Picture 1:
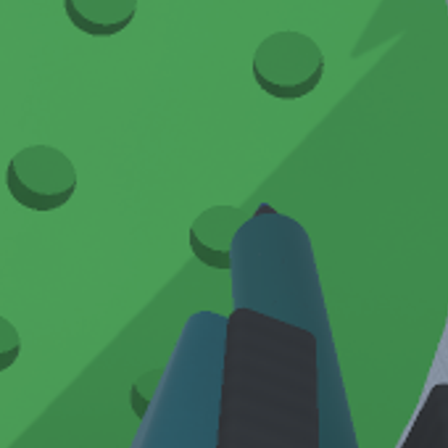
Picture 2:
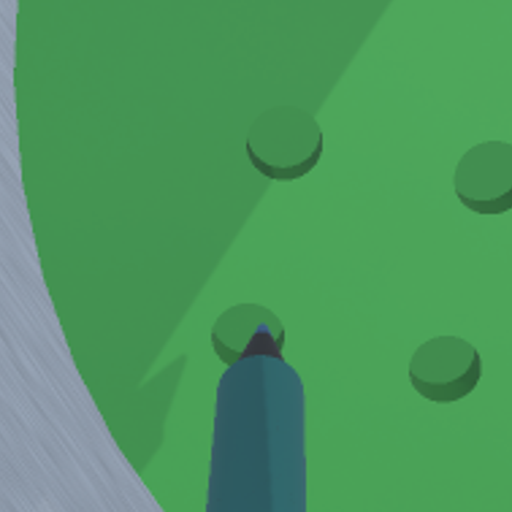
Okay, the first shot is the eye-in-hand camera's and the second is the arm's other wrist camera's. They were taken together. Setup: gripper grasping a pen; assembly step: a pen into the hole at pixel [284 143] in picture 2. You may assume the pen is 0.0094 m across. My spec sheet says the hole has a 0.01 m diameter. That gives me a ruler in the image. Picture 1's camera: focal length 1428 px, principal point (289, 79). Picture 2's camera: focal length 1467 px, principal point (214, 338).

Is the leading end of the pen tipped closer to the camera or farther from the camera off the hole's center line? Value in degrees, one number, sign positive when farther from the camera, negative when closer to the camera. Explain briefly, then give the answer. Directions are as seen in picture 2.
If it were straight, the pen would be seen about 21° from end-on
It's seen about 25° from end-on
Its back end leans 25 - 21 = 4° farther from the camera, so its leading end points closer to the camera
=> -4
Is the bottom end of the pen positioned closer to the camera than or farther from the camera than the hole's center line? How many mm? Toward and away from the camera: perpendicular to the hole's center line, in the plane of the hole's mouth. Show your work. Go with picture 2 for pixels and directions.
Picture 2: leading end at (262, 326), hole at (284, 143)
Picture 1: leading end at (263, 205), hole at (223, 237)
Let g be the gap along the axis, d the offset away from picture 2's camera, and s the offset to the right in picture 2
s ≈ -4.1 mm
In picture 2 it looks 21.1 mm out along the axis: 0.25 g + 0.97 d + 0.04 s = 21.1
In picture 1 it looks -4.1 mm out along the axis: 0.39 g - 0.92 d - 0.05 s = -4.1
Solving: g = 25.3 mm, d = 15.4 mm
=> 15.4 mm farther
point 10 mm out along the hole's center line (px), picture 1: (222, 265)
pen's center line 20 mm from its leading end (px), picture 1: (272, 261)
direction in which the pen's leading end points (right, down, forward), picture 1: [-0.06, -0.22, 0.97]
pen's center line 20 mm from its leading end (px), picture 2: (259, 407)
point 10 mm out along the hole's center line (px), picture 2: (286, 163)
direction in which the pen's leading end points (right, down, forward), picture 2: [0.05, -0.43, 0.90]
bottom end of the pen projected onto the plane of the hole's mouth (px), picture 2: (260, 257)
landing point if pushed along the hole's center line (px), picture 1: (262, 139)
